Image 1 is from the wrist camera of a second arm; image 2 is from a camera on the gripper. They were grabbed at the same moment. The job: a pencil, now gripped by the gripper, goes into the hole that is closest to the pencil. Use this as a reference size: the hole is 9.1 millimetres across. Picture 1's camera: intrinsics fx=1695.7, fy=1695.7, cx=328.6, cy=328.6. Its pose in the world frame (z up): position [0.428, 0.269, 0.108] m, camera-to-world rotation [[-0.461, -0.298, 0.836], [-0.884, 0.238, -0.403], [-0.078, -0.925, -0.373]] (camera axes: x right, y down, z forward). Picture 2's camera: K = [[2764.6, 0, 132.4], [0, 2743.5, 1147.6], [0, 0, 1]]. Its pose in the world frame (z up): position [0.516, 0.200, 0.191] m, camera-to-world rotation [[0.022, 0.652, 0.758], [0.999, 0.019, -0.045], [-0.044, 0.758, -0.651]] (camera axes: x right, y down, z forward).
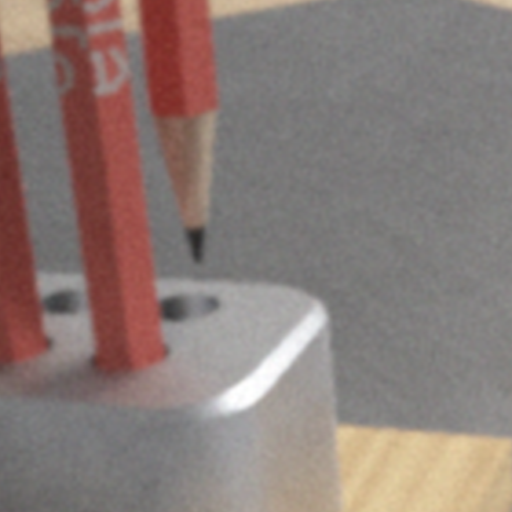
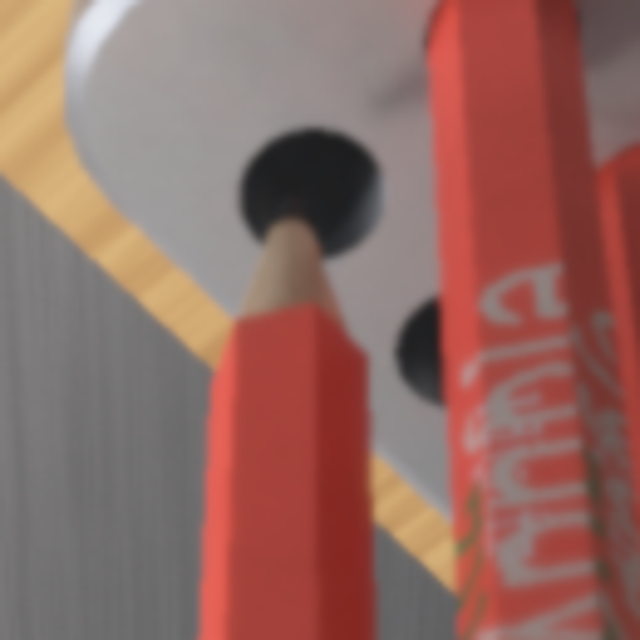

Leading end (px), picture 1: (198, 261)
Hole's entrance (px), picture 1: (183, 307)
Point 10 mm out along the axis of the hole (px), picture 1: (173, 227)
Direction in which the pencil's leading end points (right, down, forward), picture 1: [0.06, 0.91, 0.41]
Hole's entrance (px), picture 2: (311, 196)
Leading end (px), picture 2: (291, 201)
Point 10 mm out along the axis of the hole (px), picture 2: (311, 286)
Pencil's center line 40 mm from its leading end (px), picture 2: (287, 602)
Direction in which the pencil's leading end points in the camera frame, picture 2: [0.04, -0.73, 0.68]
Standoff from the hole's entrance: 0.6 cm
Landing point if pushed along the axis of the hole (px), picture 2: (291, 145)
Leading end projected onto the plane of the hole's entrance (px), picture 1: (204, 312)

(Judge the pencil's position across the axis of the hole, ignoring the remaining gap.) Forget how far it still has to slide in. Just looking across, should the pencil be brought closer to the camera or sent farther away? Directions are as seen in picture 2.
farther away

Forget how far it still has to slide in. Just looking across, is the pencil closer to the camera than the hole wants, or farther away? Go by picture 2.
closer

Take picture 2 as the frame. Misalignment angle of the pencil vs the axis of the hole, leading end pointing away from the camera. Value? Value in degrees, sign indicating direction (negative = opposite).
+3

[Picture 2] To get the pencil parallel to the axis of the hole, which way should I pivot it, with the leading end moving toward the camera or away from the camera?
Toward

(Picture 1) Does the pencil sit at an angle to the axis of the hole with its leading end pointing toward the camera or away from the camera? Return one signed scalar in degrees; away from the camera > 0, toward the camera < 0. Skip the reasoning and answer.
+2
